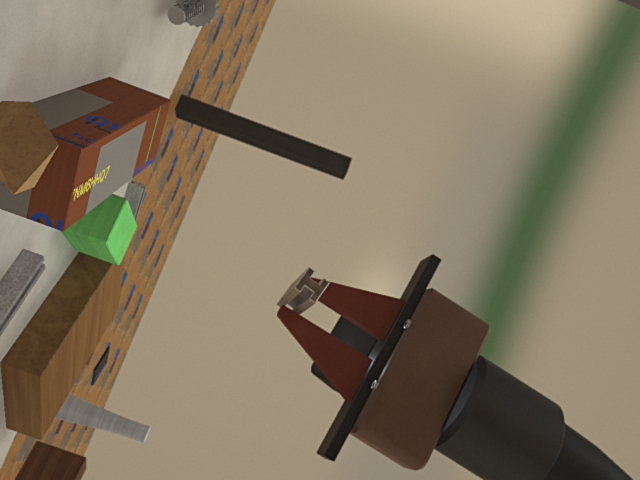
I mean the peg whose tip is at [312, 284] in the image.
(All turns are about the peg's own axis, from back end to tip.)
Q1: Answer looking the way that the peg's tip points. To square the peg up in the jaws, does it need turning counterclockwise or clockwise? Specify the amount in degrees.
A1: 4.8° clockwise
